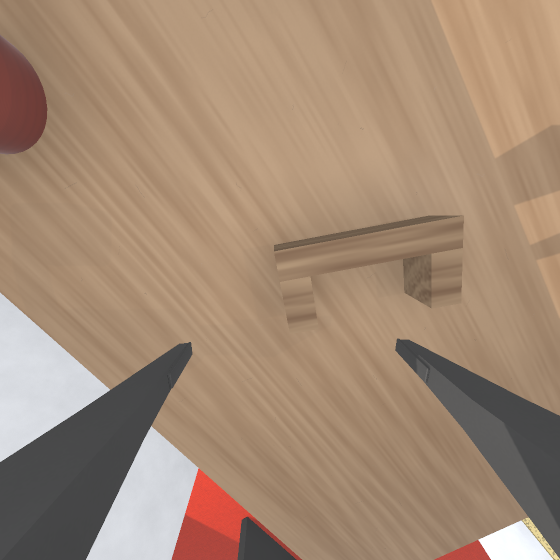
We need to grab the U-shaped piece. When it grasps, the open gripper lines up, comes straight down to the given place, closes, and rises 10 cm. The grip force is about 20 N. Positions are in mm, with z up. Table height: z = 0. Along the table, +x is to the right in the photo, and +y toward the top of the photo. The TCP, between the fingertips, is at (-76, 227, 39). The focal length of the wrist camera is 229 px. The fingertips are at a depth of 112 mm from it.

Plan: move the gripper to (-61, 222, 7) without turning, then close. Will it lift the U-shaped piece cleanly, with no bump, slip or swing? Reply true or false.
false
